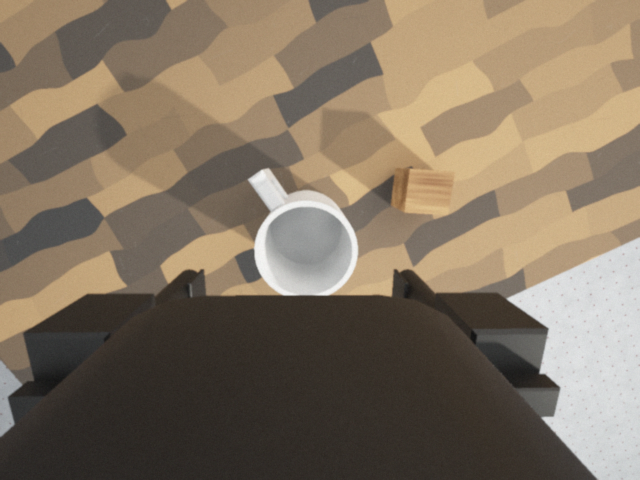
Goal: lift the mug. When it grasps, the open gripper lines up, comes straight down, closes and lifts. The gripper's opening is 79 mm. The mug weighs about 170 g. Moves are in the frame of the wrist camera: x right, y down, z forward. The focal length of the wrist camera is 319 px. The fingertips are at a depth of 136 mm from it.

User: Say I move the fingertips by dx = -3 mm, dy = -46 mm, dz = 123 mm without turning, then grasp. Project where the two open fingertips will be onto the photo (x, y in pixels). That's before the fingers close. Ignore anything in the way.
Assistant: (256, 209) and (354, 209)

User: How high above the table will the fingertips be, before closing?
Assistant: 33 mm

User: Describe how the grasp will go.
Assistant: It's held firmly, and lifts cleanly.
